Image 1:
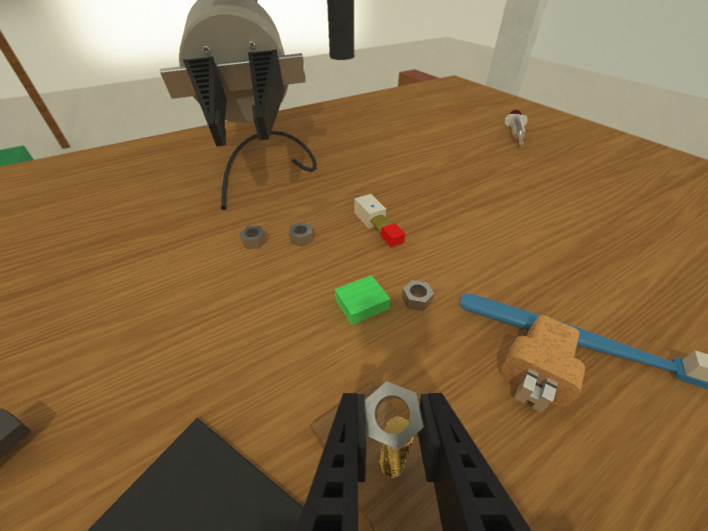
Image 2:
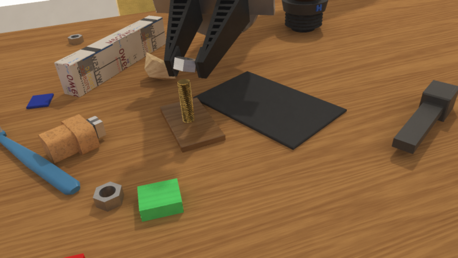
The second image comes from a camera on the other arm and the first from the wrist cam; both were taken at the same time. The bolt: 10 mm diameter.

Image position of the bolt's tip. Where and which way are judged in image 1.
[399, 431]
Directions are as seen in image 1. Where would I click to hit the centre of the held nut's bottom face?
[393, 415]
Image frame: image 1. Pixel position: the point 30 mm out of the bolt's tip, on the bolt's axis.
[410, 388]
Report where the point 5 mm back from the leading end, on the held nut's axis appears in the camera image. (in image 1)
[392, 414]
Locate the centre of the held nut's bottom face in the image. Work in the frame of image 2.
[185, 70]
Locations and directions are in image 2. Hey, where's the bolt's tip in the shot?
[183, 81]
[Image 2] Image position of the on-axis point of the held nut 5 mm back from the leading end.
[186, 63]
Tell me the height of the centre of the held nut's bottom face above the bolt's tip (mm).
10.1
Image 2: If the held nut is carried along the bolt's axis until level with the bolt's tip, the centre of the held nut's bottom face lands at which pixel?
[186, 82]
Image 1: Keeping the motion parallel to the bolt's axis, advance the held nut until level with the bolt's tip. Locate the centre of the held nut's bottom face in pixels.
[390, 428]
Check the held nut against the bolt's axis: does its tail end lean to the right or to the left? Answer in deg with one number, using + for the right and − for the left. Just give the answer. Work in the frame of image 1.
-1.4
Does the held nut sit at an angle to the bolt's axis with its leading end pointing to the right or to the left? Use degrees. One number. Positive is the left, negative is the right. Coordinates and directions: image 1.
-1.4
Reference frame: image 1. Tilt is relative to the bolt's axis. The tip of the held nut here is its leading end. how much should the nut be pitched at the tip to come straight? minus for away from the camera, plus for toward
+21.2°
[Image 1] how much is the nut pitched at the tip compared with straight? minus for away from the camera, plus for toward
-21.2°
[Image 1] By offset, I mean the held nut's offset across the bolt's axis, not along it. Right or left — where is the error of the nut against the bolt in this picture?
Left
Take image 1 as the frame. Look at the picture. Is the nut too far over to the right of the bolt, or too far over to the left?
left
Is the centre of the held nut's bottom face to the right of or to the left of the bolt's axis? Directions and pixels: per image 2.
Right
